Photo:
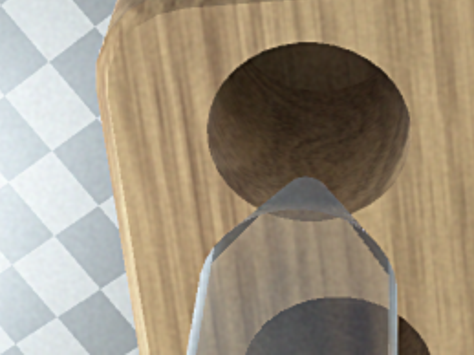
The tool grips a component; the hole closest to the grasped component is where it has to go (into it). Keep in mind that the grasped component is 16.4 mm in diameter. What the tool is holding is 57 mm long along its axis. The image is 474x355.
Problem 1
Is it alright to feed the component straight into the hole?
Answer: No. Move the component 1.4 mm towards the camera. Then push it straight in.
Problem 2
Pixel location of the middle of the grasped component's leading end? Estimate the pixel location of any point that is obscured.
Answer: [306, 196]
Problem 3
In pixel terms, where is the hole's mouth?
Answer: [309, 133]
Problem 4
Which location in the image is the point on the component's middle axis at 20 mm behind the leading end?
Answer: [294, 335]
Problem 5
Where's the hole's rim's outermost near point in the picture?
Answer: [316, 42]
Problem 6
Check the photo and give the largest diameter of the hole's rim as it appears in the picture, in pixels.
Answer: 204 px
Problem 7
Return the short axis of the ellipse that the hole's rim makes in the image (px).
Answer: 178 px
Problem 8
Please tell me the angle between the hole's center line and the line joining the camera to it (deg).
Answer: 30.6°
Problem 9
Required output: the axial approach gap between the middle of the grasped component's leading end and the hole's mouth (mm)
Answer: 8.6 mm
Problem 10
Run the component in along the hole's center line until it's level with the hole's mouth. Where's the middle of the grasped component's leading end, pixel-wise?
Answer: [310, 146]
